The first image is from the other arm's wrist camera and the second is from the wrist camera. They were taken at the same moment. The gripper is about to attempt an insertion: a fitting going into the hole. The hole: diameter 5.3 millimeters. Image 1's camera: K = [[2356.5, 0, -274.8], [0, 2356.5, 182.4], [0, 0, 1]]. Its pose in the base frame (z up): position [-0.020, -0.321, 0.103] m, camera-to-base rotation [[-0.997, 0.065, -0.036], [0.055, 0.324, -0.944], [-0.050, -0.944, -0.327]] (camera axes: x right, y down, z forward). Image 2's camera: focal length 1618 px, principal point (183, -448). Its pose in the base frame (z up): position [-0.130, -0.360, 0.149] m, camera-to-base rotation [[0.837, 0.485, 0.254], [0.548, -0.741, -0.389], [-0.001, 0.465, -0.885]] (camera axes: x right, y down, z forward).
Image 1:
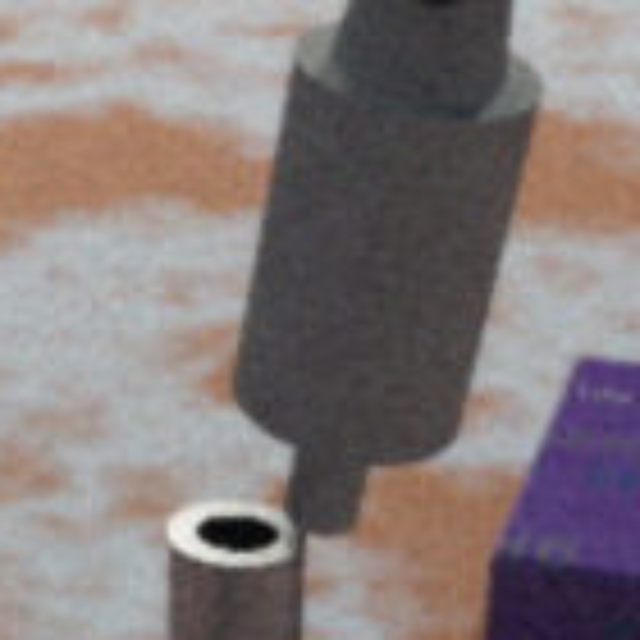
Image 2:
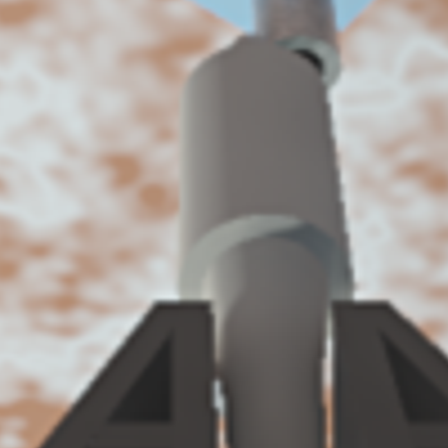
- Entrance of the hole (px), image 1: (236, 532)
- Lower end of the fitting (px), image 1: (319, 516)
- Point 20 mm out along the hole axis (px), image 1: (243, 235)
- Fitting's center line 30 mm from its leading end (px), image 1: (413, 86)
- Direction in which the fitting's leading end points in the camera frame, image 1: [-0.06, 0.88, 0.46]
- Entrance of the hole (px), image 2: (298, 68)
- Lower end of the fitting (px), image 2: (251, 53)
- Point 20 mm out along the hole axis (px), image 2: (312, 241)
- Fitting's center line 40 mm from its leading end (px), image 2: (272, 376)
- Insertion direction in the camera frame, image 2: [0.00, -0.46, 0.89]
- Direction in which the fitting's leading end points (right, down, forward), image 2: [0.00, -0.29, 0.96]
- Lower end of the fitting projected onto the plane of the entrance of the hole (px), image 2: (250, 48)
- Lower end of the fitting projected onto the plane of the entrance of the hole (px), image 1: (319, 524)

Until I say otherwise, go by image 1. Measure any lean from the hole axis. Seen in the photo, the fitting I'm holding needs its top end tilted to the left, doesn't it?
Yes

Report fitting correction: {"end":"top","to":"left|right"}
{"end":"top","to":"left"}

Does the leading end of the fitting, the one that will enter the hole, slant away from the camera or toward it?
away

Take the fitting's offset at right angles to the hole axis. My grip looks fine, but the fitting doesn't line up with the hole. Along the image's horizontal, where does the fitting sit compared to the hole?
To the right of it.

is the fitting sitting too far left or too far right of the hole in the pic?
too far right

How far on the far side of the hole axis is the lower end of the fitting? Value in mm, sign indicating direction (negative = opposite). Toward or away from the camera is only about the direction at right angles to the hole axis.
1.9

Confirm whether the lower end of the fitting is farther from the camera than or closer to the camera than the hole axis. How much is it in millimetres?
Farther, 1.9 mm

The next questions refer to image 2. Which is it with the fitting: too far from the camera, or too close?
Too close to the camera, 3.0 mm.

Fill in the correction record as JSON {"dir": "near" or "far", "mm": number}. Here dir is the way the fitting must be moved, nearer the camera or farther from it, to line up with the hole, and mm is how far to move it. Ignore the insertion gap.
{"dir": "far", "mm": 3.0}
